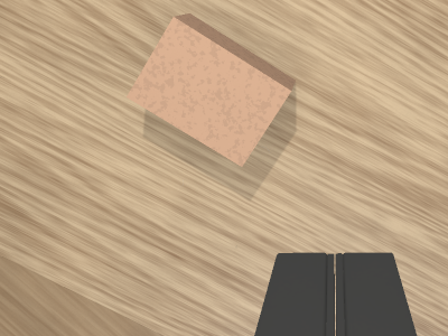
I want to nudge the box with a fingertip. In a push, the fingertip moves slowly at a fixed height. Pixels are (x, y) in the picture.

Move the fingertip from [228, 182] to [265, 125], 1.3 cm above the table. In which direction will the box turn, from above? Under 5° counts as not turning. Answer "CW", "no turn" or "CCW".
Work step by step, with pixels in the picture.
In the picture, it goes mostly up.
The center of mass is at [215, 88].
The push's line passes right of the center of mass.
Pushing up, right of the center of mass, turns it counterclockwise.
Answer: CCW
